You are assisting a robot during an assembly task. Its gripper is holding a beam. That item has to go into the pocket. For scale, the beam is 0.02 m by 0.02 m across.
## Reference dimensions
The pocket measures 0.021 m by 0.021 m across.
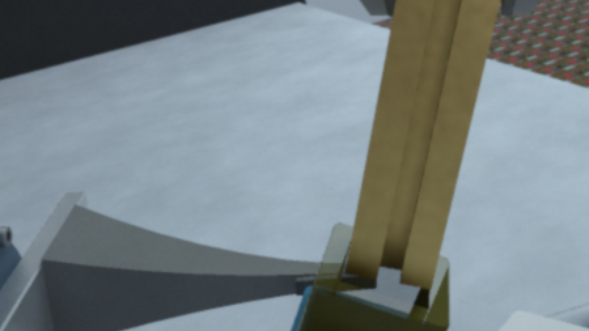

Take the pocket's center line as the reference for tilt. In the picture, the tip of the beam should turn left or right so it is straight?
left

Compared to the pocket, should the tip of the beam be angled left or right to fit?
Left.

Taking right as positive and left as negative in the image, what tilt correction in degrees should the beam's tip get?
-8°

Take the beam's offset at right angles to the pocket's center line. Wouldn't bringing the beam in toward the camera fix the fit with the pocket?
Yes

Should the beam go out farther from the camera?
No
